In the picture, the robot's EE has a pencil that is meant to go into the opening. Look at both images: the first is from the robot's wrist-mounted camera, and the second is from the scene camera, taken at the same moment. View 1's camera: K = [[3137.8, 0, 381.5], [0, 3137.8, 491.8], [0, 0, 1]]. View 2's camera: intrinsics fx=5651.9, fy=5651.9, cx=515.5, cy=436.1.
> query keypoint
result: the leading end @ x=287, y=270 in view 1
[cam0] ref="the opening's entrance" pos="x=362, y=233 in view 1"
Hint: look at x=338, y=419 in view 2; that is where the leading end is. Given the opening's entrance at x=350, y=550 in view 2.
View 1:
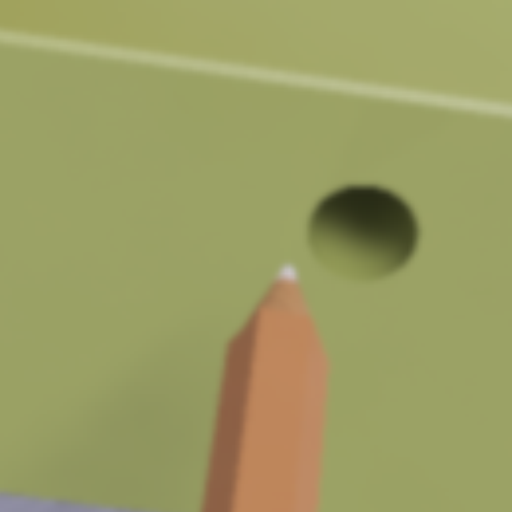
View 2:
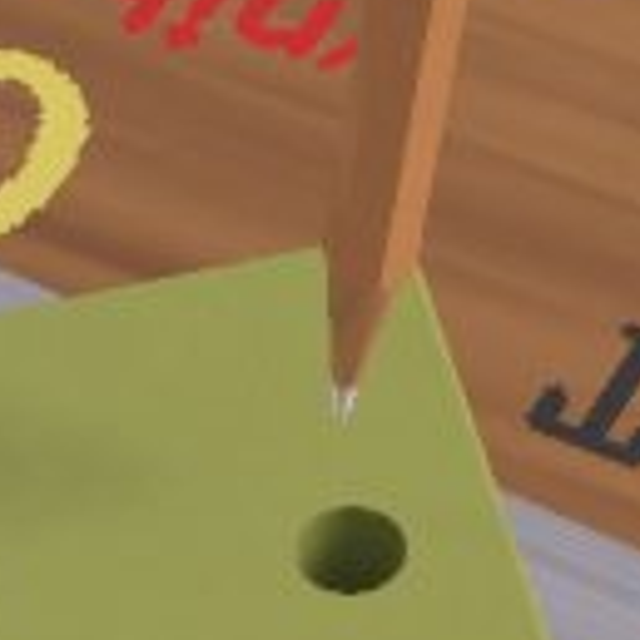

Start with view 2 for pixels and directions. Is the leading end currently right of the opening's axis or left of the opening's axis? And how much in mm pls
0.4 mm left
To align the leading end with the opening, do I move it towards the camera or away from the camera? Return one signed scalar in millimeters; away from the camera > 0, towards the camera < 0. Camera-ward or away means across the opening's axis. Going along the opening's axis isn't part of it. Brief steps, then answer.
View 2: leading end at x=338, y=419, opening at x=350, y=550
View 1: leading end at x=287, y=270, opening at x=362, y=233
Let g be the gap along the axis, d the offset away from view 2's camera, and s the offset to the right in view 2
s ≈ -0.4 mm
In view 2 it looks 10.1 mm out along the axis: 0.63 g + 0.77 d = 10.1
In view 1 it looks -5.7 mm across the axis (right is positive): -0.94 d + 0.35 s = -5.7
Solving: g = 8.8 mm, d = 5.9 mm
Final answer: -5.9
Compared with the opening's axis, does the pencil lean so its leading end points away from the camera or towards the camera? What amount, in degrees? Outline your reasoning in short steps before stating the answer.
If it were straight, the pencil would be seen about 41° from end-on
It's seen about 46° from end-on
Its tail end leans 46 - 41 = 5° away from the camera, so its leading end points towards the camera
Final answer: 5 degrees towards
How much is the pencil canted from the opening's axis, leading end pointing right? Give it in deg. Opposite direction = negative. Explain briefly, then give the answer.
Leading end at x=338, y=419
30 mm back along its center line: x=391, y=130
If it were straight, that would be at x=324, y=152
The difference has a component of 68.7 px right
At about 13.67 px/mm, that's 68.7 / 13.67 = 5.0 mm
Its tail end leans asin(5.0 / 30) = 10° that way, so its leading end points left
Final answer: -10
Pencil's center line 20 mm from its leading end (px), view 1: x=276, y=369
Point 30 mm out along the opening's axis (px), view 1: x=361, y=447
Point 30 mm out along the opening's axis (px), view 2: x=336, y=292
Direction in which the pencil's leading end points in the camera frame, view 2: [-0.15, 0.71, 0.69]
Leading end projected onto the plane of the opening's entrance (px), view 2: x=342, y=491
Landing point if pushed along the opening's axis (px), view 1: x=290, y=213
